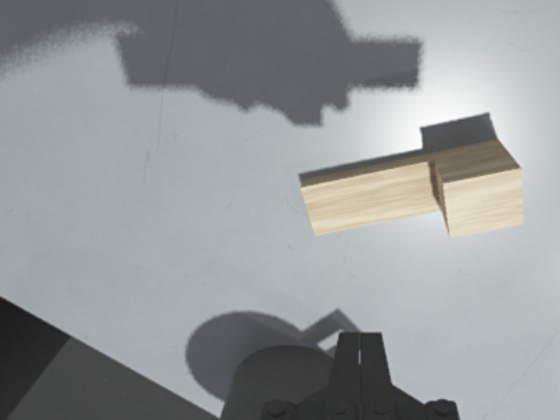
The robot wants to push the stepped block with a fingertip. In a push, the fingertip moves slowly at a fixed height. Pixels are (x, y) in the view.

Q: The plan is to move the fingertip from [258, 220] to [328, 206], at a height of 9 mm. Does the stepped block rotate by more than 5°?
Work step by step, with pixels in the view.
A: In the view, it goes mostly right.
The center of mass is at [437, 190]. Projected to the push's height, it's at [435, 185].
The push's line passes through the center of mass.
Pushing right, through the center of mass, slides it with almost no turn.
Answer: No
